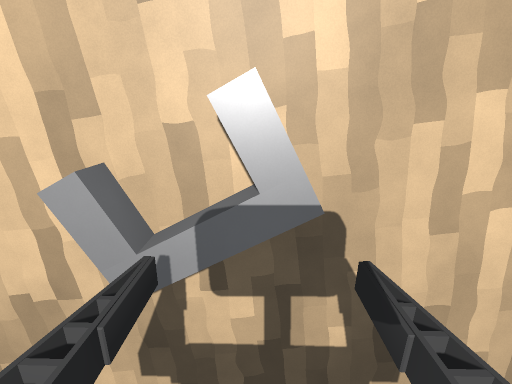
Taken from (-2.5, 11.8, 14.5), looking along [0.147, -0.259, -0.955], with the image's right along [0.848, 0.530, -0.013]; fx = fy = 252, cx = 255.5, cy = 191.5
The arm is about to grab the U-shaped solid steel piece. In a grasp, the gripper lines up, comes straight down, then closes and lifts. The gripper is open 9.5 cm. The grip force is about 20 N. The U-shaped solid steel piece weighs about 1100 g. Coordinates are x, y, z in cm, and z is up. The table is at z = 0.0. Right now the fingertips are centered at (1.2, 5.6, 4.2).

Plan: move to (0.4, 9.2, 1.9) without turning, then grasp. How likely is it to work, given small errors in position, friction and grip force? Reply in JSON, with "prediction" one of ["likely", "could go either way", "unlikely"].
{"prediction": "could go either way"}

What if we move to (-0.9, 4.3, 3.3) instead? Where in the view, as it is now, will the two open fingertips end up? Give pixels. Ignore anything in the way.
(116, 257) and (301, 261)

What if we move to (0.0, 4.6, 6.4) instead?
(96, 305) and (335, 311)

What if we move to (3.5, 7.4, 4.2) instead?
(216, 265) and (418, 269)

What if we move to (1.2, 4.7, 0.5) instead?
(174, 245) and (325, 248)

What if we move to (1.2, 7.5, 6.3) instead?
(158, 264) and (408, 269)
